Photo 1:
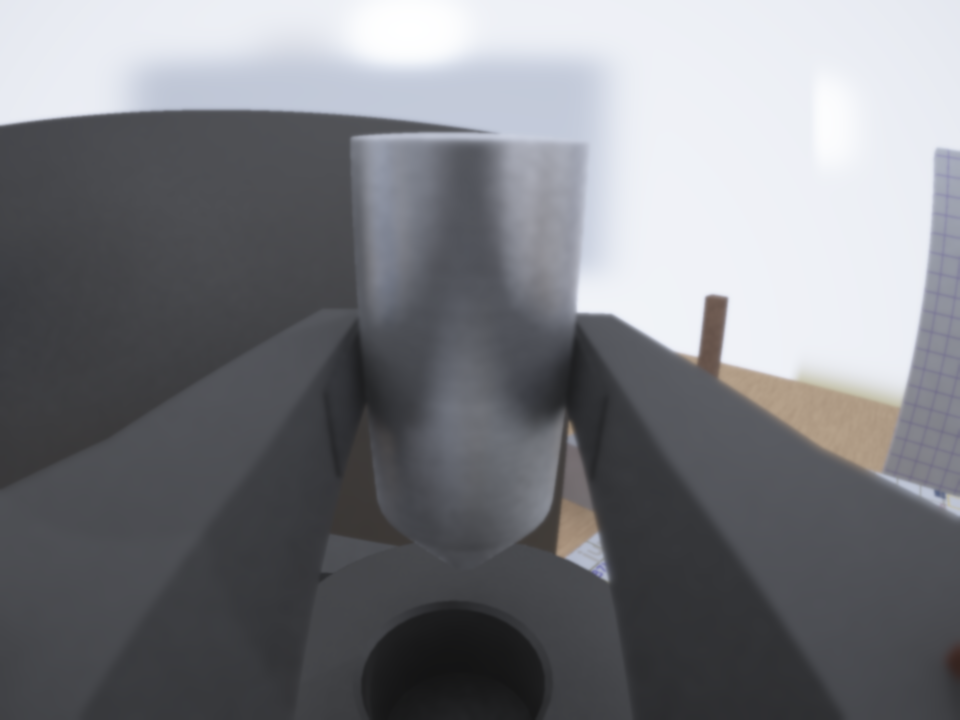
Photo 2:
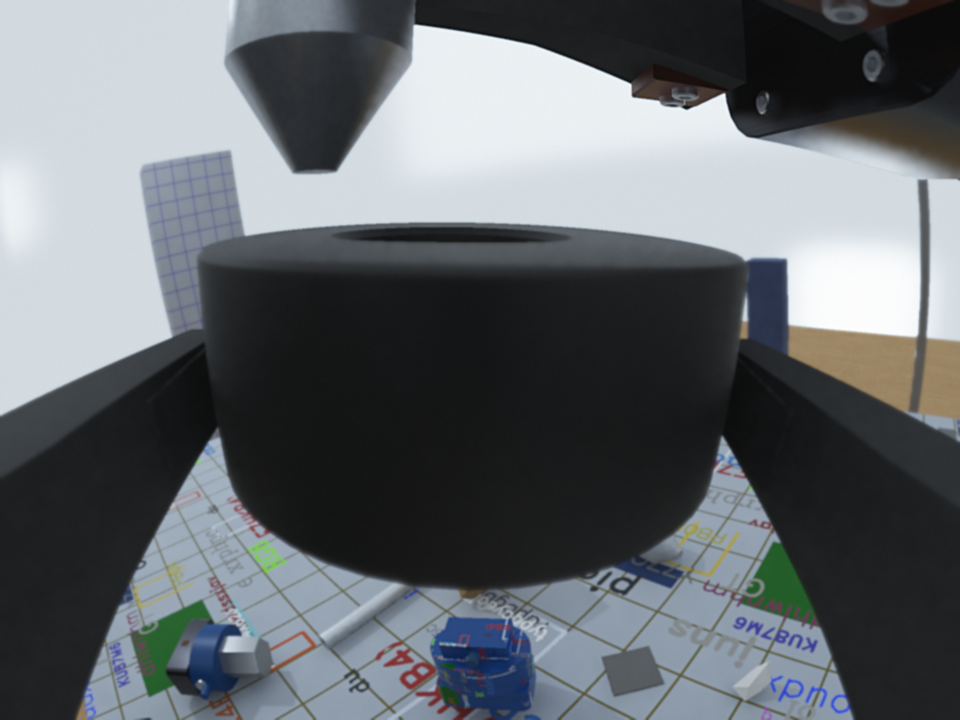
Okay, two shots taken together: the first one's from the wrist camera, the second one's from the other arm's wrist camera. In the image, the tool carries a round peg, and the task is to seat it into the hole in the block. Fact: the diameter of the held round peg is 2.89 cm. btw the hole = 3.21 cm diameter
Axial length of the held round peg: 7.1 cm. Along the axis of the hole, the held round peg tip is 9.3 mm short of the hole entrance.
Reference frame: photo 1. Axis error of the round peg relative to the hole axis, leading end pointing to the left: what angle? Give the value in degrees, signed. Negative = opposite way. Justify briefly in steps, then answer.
Leading end at (464, 556)
50 mm back along its center line: (467, 297)
If it were straight, that would be at (452, 298)
The difference has a component of 14.8 px to the right
At about 7.52 px/mm, that's 14.8 / 7.52 = 2.0 mm
Its tail end leans asin(2.0 / 50) = 2° that way, so its leading end points to the left
=> 2
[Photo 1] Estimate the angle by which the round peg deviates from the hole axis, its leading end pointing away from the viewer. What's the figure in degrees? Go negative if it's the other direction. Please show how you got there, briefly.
If it were straight, the round peg would be seen about 41° from end-on
It's seen about 41° from end-on
Its tail end leans 41 - 41 = 0°
=> 0
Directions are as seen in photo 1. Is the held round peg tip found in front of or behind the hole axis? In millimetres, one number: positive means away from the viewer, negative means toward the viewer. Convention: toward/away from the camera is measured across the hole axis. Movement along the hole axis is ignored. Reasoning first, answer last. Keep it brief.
Photo 1: leading end at (464, 556), hole at (452, 677)
Photo 2: leading end at (314, 172), hole at (451, 233)
Let g be the gap along the axis, d the offset away from photo 1's camera, and s the offset to the right in photo 1
s ≈ 3.9 mm
In photo 1 it looks 22.4 mm out along the axis: 0.46 g + 0.88 d - 0.04 s = 22.4
In photo 2 it looks 9.5 mm out along the axis: 1.0 g + 0.06 s = 9.5
Solving: g = 9.3 mm, d = 20.8 mm
=> 20.8
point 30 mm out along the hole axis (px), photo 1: (439, 572)
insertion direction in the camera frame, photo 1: [0.01, 0.89, 0.46]
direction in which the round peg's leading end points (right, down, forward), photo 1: [-0.02, 0.89, 0.45]
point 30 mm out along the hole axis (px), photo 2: (455, 29)
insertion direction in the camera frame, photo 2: [-0.02, 0.95, 0.31]
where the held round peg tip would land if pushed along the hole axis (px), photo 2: (315, 233)
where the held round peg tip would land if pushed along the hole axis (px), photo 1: (465, 586)
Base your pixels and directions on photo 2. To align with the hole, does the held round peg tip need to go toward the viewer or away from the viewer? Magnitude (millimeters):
6.4 mm toward
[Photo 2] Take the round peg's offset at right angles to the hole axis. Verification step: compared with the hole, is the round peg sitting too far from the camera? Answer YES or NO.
YES
